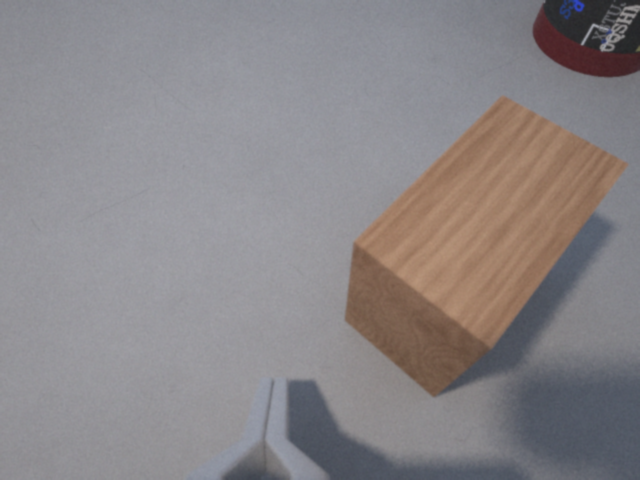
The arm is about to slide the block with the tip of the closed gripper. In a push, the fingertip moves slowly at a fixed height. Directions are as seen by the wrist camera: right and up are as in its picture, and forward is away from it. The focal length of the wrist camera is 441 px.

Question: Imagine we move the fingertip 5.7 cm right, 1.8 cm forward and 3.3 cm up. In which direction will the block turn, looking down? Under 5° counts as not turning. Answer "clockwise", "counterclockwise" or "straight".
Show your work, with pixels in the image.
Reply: The push goes from (274, 394) to (433, 289).
In the image, it goes mostly right.
The center of mass is at (466, 253). Projected to the push's height, it's at (454, 273).
The push's line passes through the center of mass.
Pushing right, through the center of mass, slides it with almost no turn.
Answer: straight
